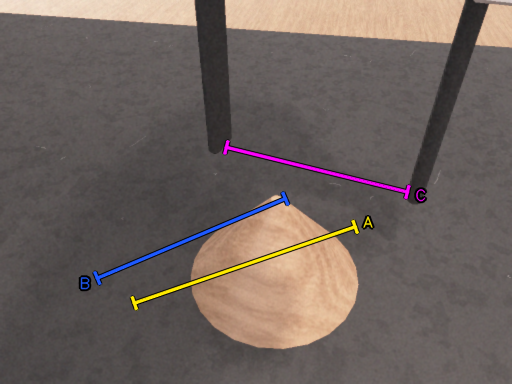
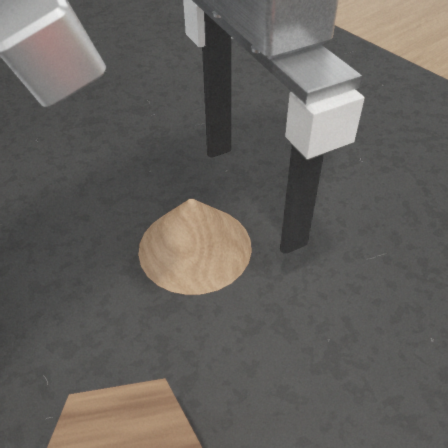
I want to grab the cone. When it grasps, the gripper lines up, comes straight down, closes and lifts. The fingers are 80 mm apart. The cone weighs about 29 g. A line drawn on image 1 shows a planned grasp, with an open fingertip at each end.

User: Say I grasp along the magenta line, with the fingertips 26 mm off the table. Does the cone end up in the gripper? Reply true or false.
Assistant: false
